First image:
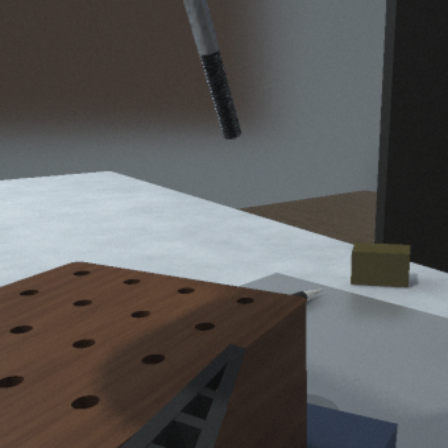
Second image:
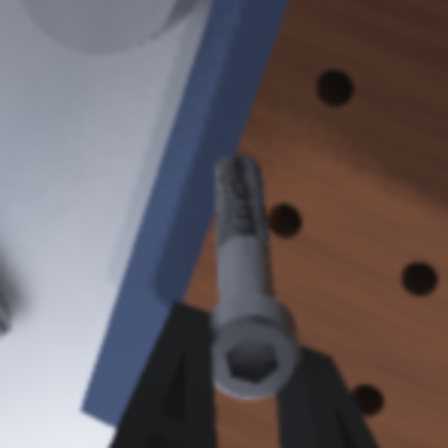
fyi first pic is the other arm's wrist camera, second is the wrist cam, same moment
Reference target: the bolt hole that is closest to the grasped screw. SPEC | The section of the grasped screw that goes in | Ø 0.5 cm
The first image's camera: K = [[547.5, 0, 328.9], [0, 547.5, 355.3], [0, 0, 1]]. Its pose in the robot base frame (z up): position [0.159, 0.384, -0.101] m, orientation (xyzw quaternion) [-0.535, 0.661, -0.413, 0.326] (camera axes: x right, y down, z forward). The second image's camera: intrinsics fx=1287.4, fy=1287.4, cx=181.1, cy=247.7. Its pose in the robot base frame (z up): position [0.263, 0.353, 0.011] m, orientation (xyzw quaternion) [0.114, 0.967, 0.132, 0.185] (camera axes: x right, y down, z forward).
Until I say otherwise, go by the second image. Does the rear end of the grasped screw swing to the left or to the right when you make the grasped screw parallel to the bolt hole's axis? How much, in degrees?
18° left
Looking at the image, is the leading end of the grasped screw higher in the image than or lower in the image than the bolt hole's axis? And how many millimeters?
0.7 mm lower
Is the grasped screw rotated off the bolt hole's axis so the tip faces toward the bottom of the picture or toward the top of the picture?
up
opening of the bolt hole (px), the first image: x=245, y=300
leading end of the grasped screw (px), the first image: x=232, y=136
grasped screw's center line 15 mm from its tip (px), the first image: x=215, y=72
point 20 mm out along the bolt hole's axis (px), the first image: x=241, y=231
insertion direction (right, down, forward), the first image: [-0.01, 0.89, 0.45]
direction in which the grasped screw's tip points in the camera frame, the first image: [0.15, 0.71, 0.69]
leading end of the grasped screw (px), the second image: x=237, y=173
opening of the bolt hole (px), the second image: x=334, y=88
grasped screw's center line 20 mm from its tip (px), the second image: x=244, y=261
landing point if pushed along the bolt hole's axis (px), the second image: x=332, y=93
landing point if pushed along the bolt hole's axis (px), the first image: x=243, y=300
